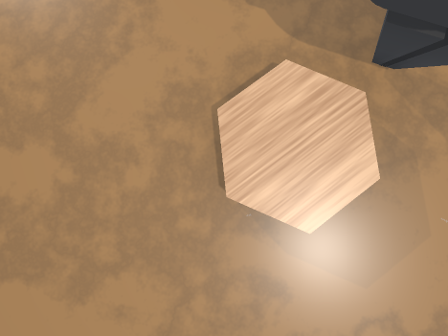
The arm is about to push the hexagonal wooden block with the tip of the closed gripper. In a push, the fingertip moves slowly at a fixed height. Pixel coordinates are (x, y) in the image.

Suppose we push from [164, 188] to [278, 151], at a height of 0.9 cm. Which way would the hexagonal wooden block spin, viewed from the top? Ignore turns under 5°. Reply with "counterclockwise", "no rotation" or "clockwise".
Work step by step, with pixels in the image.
In the image, it goes mostly right.
The center of mass is at [294, 145].
The push's line passes through the center of mass.
Pushing right, through the center of mass, slides it with almost no turn.
Answer: no rotation
